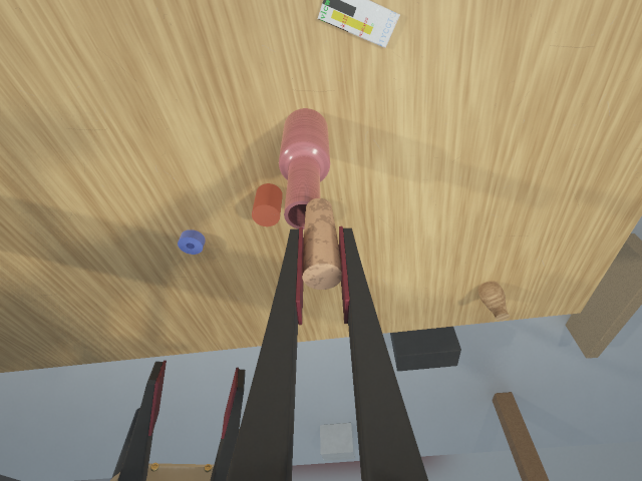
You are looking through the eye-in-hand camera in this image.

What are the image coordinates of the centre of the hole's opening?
[302, 215]
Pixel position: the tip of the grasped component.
[318, 208]
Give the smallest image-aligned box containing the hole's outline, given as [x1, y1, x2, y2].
[287, 204, 316, 226]
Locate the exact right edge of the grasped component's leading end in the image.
[331, 208]
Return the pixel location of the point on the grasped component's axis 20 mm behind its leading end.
[320, 236]
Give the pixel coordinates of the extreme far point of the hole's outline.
[302, 226]
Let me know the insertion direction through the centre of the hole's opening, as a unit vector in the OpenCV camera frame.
[-0.02, -0.68, 0.73]
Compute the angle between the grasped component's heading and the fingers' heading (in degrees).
1
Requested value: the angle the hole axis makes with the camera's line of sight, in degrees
39
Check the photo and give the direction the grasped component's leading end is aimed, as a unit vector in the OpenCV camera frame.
[-0.05, -0.68, 0.73]
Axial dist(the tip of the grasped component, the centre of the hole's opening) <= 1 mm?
No
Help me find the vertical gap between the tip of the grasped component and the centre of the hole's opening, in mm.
7.9
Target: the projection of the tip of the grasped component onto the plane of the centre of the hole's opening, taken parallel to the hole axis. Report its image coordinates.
[318, 199]
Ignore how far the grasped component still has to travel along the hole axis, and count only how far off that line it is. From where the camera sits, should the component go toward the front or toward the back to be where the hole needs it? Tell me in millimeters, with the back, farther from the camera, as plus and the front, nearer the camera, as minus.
+11.1 mm
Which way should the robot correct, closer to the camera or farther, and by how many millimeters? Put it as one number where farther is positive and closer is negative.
+11.1 mm
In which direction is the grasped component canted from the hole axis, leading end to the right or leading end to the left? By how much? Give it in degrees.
1 degree left
